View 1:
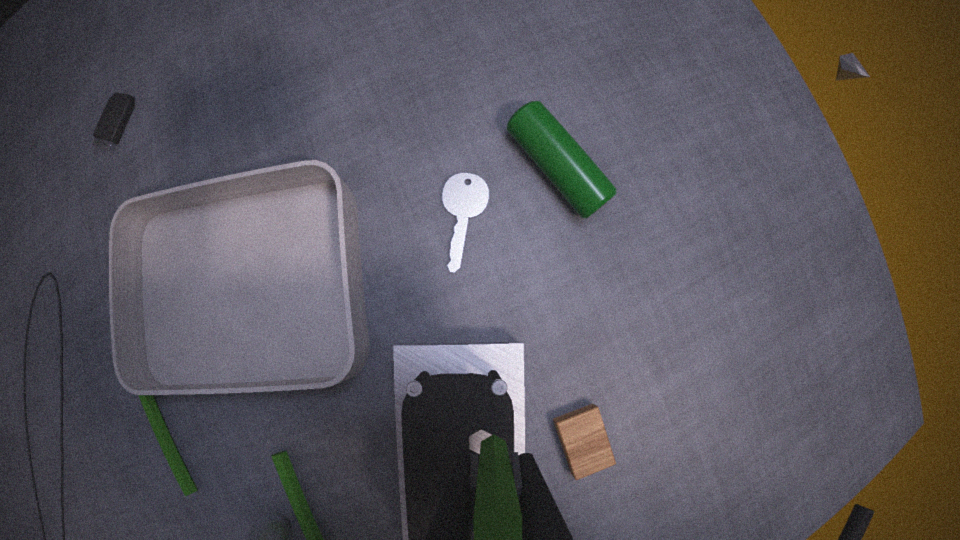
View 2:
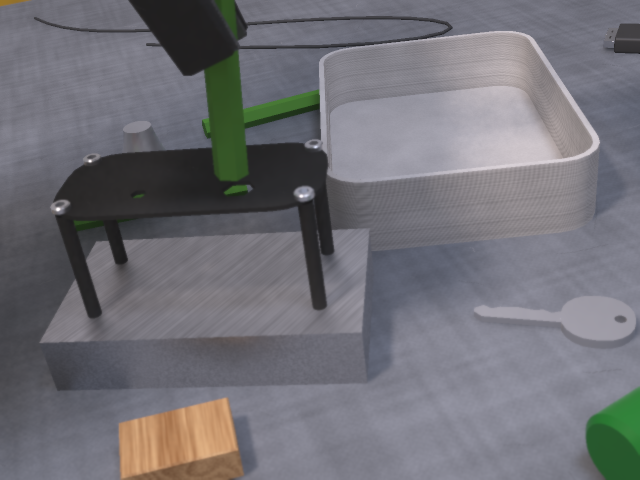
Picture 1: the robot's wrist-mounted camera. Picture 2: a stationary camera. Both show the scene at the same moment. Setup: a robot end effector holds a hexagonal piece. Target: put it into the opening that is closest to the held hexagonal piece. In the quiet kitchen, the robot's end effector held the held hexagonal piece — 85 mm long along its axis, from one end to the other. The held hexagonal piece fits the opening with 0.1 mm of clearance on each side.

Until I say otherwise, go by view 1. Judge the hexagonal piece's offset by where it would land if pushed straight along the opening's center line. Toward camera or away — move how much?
0.7 mm toward the camera.
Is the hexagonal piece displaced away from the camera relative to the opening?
Yes
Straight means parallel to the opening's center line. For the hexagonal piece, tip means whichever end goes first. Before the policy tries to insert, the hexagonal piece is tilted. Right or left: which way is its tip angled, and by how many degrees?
Right, 2 degrees
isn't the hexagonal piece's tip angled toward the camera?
no
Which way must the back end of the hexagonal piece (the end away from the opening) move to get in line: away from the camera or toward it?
Away from the camera
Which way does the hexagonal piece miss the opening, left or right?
right
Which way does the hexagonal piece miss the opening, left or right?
right
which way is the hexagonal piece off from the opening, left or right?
right
